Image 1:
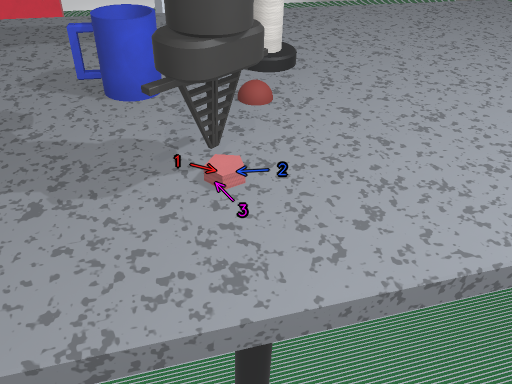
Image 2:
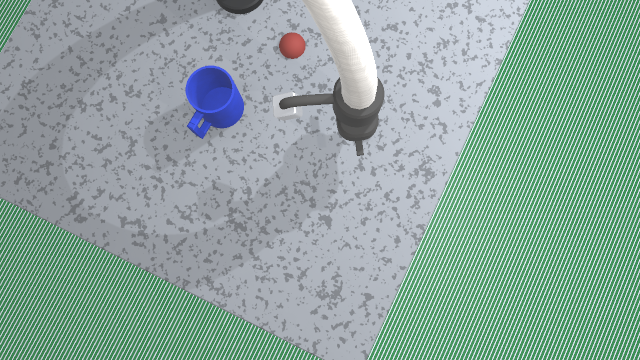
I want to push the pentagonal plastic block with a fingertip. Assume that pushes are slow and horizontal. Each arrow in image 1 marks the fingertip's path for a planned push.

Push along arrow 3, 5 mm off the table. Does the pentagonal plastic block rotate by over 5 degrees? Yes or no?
Yes
